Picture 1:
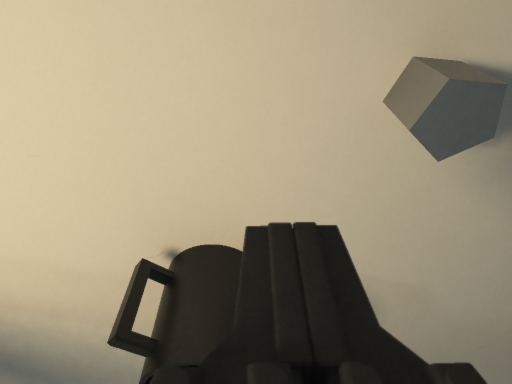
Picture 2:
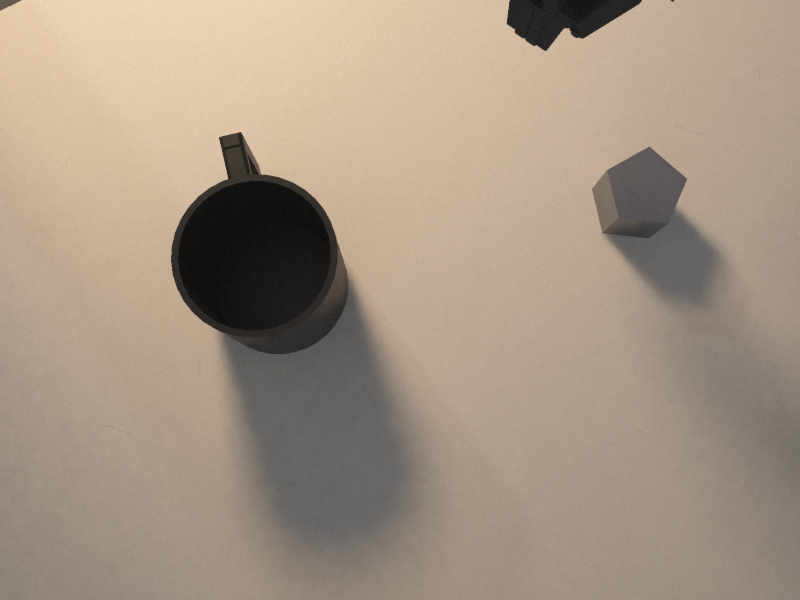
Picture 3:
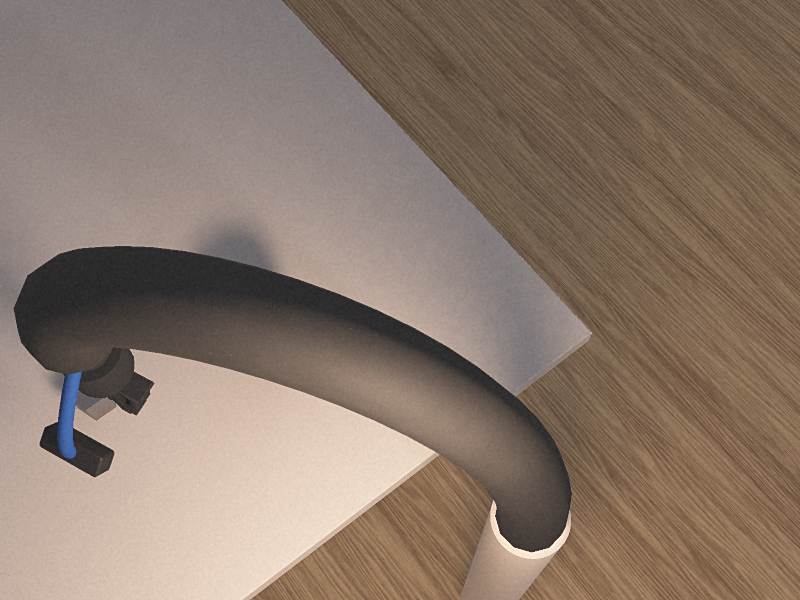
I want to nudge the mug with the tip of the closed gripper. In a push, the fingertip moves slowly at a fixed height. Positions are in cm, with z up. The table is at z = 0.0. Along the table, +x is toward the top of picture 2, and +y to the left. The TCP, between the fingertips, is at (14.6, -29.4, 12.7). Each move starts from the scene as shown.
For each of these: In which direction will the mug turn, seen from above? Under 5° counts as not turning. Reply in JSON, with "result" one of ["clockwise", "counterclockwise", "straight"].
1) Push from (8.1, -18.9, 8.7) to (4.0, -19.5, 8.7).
{"result": "clockwise"}
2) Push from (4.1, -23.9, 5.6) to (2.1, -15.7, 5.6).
{"result": "clockwise"}
